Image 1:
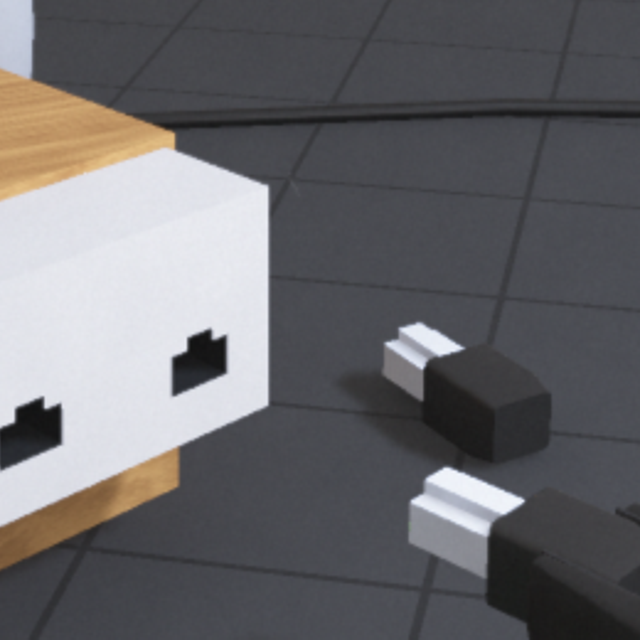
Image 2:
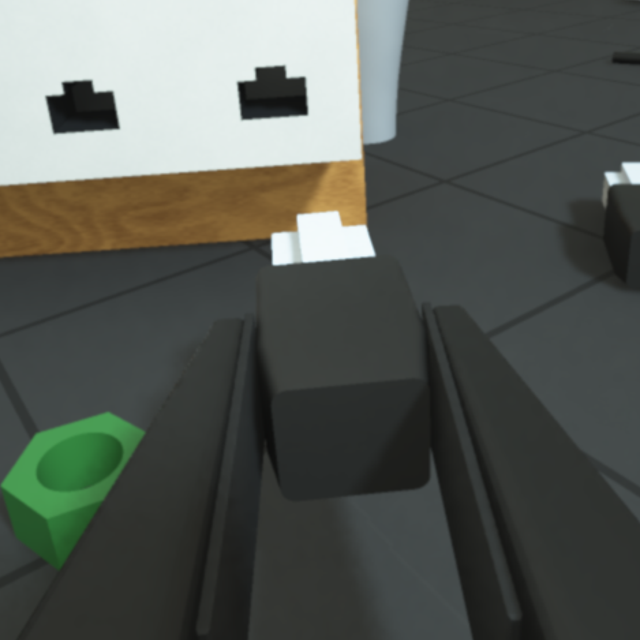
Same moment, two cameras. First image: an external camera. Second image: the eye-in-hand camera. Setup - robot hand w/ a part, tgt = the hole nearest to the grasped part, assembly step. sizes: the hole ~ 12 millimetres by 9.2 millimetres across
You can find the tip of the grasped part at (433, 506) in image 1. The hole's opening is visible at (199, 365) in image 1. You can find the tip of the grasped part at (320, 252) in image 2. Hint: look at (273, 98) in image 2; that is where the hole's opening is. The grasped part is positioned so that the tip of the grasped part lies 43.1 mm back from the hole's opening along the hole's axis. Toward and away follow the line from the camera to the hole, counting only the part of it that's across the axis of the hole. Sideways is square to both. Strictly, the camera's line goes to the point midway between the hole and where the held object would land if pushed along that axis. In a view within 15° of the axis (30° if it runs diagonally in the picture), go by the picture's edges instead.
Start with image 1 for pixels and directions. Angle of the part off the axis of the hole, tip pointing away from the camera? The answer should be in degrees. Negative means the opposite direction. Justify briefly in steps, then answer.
Tip at (433, 506)
10 mm back along its center line: (488, 531)
If it were straight, that would be at (486, 532)
The difference has a component of 1.6 px away from the camera
At about 3.87 px/mm, that's 1.6 / 3.87 = 0.4 mm
Its tail end leans asin(0.4 / 10) = 2° that way, so its tip points towards the camera
Answer: -2
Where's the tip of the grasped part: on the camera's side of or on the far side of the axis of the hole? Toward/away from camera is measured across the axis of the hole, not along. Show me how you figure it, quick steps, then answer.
Image 1: tip at (433, 506), hole at (199, 365)
Image 2: tip at (320, 252), hole at (273, 98)
Let g be the gap along the axis, d the offset away from image 1's camera, and s the offset downward in image 1
s ≈ 3.6 mm
In image 1 it looks 39.4 mm out along the axis: 0.75 g + 0.66 d = 39.4
In image 2 it looks 8.3 mm across the axis (right is positive): 0.91 d - 0.42 s = 8.3
Solving: g = 43.0 mm, d = 10.8 mm
Answer: far side
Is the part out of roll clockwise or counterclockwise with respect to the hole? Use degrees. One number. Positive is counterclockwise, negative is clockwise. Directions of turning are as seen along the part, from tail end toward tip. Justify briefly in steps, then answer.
Across its tip, its midline runs from (432, 533) to (434, 479)
Matched to the hole, that would run from (432, 533) to (434, 479)
So it's rolled about 0°
Answer: 0
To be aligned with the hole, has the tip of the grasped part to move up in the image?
yes
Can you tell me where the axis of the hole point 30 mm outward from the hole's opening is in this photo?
(338, 432)
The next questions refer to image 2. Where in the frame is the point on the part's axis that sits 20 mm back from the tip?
(335, 339)
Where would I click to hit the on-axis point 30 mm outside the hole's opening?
(266, 152)
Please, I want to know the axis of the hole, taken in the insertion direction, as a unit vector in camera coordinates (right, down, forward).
[-0.01, -0.39, 0.92]
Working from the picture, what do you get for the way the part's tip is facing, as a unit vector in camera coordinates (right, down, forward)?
[-0.06, -0.39, 0.92]
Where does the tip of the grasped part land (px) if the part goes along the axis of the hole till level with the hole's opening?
(313, 147)
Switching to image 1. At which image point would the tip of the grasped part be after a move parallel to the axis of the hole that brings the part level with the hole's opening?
(230, 406)
